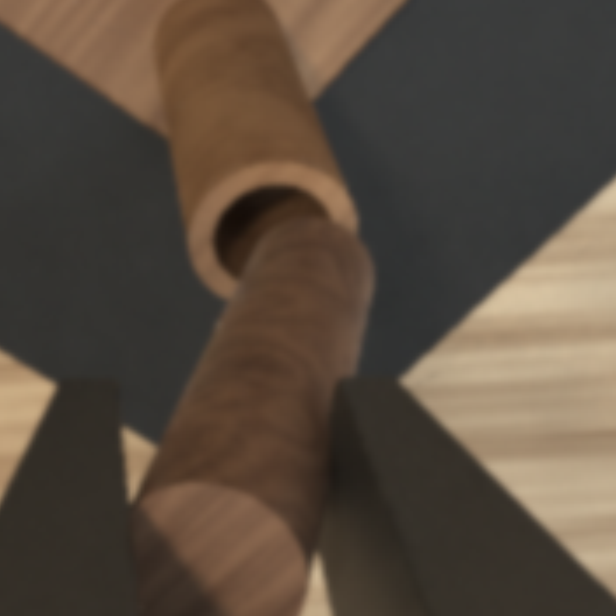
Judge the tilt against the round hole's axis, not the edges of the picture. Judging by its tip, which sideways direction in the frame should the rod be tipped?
Left
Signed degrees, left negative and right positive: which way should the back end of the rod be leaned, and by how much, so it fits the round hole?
+11.2°
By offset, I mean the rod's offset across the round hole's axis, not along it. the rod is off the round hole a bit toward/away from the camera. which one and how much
away, 1.7 mm
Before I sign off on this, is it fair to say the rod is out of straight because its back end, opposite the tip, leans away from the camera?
No
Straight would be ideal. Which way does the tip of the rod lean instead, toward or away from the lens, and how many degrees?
Away from the lens, 17.2°
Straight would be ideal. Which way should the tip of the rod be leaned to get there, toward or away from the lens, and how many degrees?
Toward the lens, 17.2°
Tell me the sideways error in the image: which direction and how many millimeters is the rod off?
Right, 2.6 mm
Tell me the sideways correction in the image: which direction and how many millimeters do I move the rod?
Left, 2.6 mm
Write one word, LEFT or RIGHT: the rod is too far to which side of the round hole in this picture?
RIGHT
